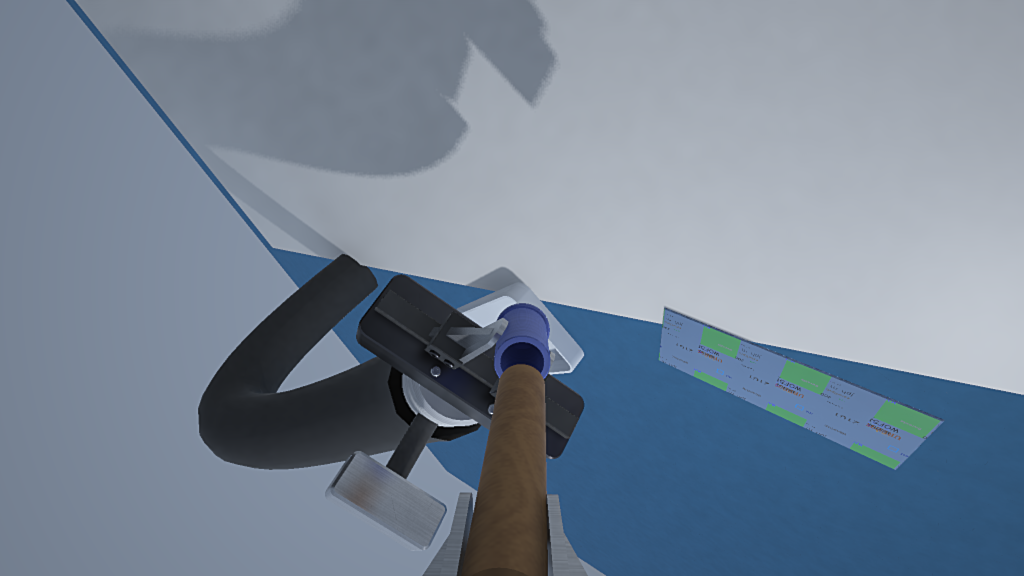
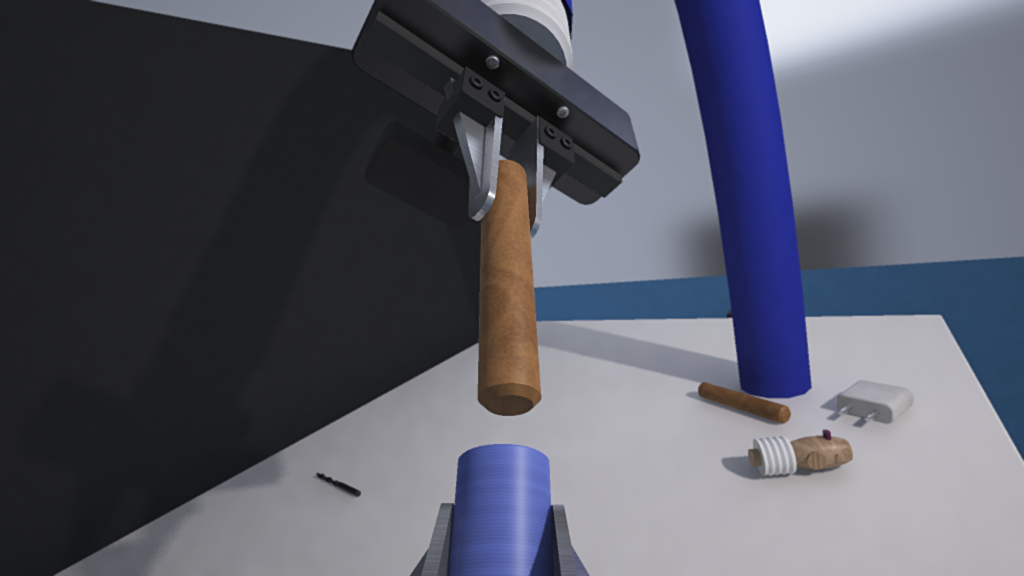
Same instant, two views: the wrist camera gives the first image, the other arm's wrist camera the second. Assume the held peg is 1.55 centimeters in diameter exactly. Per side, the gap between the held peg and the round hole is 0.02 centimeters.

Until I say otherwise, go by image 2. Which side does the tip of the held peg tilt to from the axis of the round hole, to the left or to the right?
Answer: Right
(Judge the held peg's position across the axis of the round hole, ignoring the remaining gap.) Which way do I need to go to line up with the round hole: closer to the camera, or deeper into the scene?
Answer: Deeper into the scene.
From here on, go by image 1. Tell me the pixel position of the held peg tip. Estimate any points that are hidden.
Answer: (521, 383)
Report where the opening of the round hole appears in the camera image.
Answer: (522, 362)
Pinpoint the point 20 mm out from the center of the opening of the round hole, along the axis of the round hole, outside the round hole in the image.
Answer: (522, 387)
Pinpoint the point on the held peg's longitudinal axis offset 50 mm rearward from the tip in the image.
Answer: (513, 474)
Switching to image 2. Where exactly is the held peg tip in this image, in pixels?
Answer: (509, 406)
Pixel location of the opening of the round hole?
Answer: (503, 461)
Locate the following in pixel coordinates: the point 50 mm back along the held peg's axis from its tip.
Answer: (506, 253)
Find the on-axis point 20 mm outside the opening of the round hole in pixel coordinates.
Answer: (505, 381)
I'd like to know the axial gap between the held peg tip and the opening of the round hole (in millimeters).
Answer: 12.6 mm
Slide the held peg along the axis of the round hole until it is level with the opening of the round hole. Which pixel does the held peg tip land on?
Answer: (508, 458)
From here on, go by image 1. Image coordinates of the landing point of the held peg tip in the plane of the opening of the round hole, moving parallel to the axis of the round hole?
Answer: (521, 367)
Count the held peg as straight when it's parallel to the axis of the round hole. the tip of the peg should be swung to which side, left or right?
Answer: left
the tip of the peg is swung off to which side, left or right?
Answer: right
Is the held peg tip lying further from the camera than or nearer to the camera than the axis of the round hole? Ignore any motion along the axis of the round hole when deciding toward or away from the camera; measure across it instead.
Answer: Further
